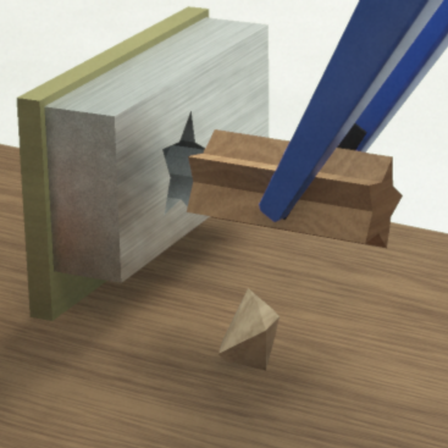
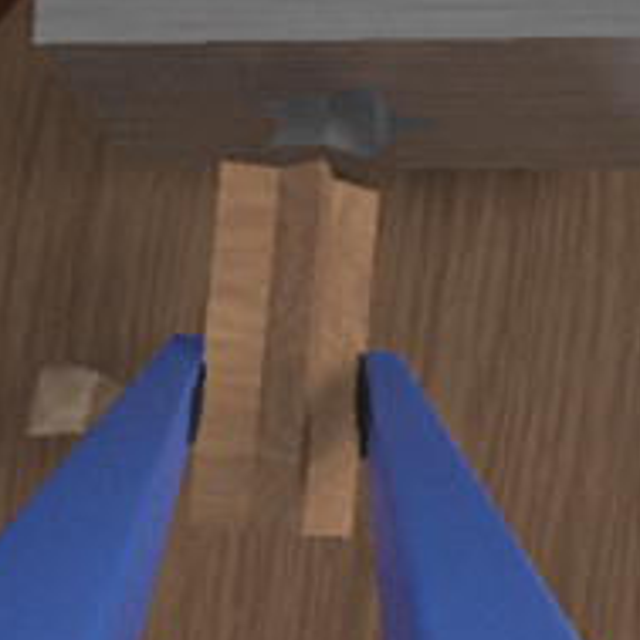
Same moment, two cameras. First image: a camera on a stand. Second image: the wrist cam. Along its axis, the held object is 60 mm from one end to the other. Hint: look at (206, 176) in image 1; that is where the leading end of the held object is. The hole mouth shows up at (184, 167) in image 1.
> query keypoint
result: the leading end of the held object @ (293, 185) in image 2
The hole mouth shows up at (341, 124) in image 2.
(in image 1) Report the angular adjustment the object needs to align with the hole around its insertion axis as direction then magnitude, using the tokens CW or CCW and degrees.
CCW 6
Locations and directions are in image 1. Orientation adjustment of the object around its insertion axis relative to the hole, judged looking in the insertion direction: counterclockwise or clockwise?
counterclockwise
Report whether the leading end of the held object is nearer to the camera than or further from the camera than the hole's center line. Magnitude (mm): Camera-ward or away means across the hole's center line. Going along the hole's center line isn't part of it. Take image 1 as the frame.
Nearer, 7.9 mm
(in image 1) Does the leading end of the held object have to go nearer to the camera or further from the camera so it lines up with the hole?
Further
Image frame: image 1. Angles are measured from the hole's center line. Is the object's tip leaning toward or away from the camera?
It's leaning away from the camera.
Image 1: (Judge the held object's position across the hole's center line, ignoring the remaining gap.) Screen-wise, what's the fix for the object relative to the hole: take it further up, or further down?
Take it further up on the screen.
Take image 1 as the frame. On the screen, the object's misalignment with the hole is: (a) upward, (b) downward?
(b) downward
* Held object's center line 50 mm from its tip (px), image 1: (352, 200)
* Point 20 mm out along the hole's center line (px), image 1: (241, 176)
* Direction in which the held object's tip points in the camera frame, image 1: [-0.89, -0.19, 0.42]
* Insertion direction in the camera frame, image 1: [-0.91, -0.17, 0.38]
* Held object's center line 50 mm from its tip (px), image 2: (268, 469)
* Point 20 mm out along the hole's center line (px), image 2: (338, 235)
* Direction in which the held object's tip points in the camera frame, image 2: [0.09, -0.99, 0.06]
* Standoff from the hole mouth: 11.5 mm
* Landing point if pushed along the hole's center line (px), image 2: (295, 121)
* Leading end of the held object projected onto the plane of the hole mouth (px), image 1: (172, 171)
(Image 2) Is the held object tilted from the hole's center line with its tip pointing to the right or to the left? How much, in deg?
Right, 3°
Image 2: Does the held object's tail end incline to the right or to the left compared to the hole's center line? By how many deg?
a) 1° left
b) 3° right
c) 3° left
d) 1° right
c
